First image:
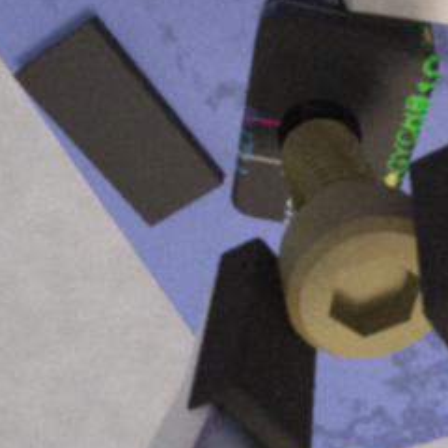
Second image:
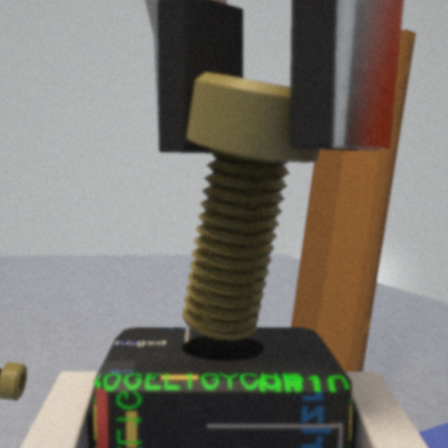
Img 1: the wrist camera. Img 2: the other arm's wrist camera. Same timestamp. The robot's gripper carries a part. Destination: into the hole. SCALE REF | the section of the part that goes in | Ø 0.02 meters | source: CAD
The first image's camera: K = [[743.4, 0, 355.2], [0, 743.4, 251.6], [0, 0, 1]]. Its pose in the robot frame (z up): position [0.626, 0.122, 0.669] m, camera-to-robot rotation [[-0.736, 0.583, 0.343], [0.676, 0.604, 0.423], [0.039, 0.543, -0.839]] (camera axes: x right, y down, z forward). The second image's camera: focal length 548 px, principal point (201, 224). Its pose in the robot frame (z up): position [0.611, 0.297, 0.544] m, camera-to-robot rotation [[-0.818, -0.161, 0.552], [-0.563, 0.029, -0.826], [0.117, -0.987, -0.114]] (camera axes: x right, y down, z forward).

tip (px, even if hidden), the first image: (319, 155)
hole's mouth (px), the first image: (319, 137)
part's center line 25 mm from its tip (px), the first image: (338, 203)
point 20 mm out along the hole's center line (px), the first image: (316, 182)
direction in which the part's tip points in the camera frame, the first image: [-0.20, -0.52, 0.83]
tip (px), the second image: (218, 323)
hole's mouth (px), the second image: (223, 346)
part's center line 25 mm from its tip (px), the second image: (236, 231)
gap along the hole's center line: 6.5 mm
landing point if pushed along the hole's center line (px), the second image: (218, 347)
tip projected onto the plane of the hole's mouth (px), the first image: (320, 141)

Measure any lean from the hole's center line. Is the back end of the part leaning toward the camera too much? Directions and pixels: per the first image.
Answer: Yes

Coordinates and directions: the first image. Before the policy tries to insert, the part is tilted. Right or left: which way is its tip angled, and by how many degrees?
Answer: Left, 11 degrees

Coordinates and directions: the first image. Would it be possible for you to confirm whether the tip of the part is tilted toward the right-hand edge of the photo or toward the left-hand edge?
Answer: It is tilted toward the left-hand edge.

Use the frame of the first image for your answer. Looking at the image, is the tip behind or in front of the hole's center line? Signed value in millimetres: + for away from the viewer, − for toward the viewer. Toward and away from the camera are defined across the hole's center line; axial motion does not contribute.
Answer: 1.1
